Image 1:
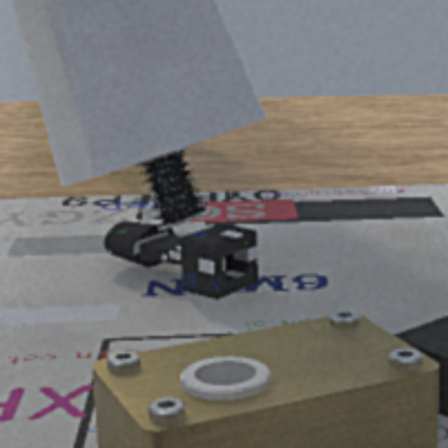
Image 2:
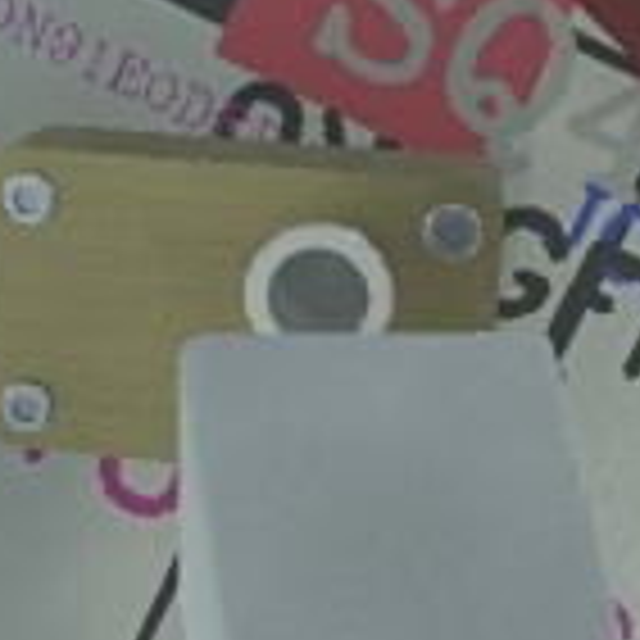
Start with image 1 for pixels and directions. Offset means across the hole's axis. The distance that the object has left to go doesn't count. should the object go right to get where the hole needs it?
yes
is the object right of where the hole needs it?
no
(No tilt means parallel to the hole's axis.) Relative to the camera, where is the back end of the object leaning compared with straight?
Away from the camera
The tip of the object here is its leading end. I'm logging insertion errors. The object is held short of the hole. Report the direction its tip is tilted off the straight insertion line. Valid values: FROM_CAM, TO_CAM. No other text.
TO_CAM
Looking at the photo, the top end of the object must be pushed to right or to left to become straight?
right
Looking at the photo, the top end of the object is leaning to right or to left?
left
